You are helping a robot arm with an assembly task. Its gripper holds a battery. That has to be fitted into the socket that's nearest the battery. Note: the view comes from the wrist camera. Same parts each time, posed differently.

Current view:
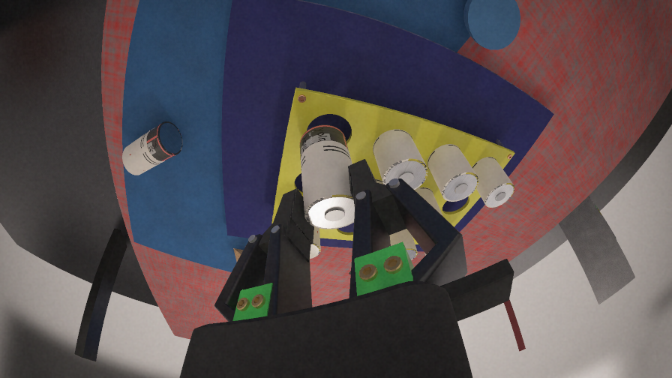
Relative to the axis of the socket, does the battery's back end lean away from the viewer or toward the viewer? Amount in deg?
4.7° away

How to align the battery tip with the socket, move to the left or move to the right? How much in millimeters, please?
5.3 mm right

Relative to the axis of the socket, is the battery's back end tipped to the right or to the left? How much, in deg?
3.2° right

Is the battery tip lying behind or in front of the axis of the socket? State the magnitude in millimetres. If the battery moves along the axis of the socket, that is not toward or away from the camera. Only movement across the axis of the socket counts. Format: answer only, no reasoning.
2.1 mm behind
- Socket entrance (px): [329, 133]

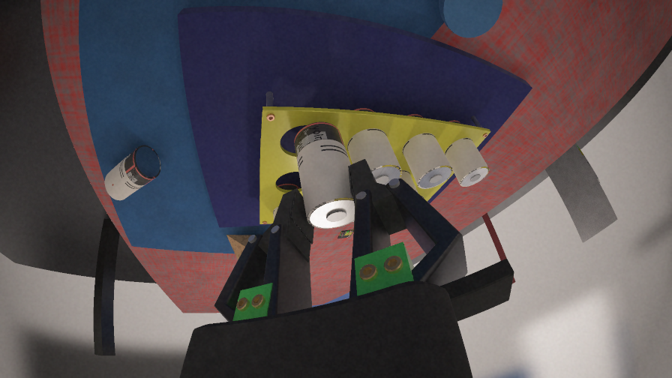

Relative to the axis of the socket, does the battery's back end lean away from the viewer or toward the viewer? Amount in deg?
2.9° toward

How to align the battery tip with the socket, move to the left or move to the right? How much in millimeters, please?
10.8 mm left

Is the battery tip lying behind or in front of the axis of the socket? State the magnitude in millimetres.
6.4 mm in front
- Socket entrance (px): [302, 142]
